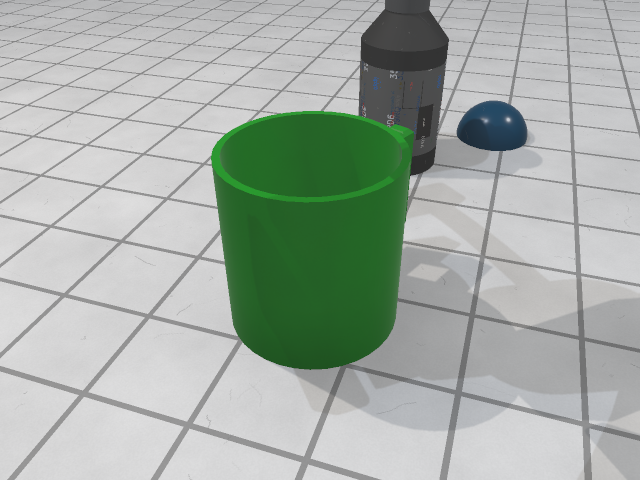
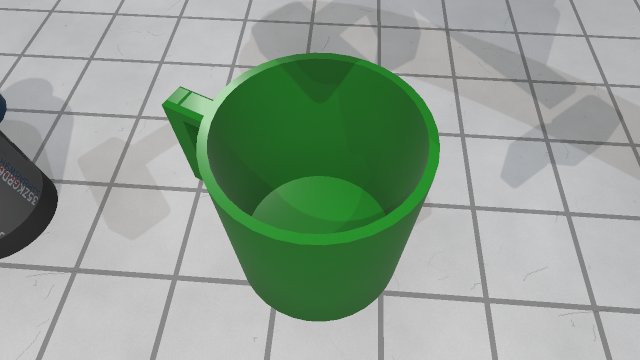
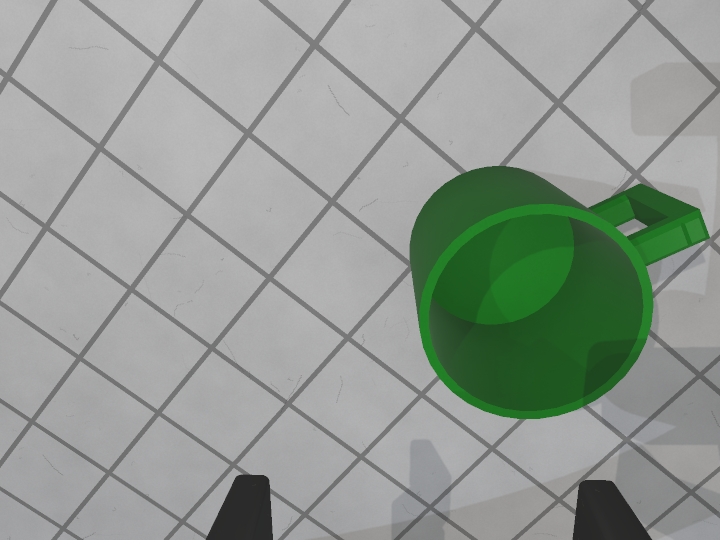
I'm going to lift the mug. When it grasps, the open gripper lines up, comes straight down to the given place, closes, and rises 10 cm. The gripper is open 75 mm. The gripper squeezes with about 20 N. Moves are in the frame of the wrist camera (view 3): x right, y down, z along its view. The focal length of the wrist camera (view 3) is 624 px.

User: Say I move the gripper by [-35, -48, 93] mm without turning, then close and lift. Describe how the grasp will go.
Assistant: A finger hits the mug on the way in.

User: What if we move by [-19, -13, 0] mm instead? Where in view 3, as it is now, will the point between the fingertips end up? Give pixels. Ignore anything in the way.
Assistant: [345, 463]

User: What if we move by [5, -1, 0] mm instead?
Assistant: [442, 510]

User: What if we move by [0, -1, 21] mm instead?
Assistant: [414, 481]
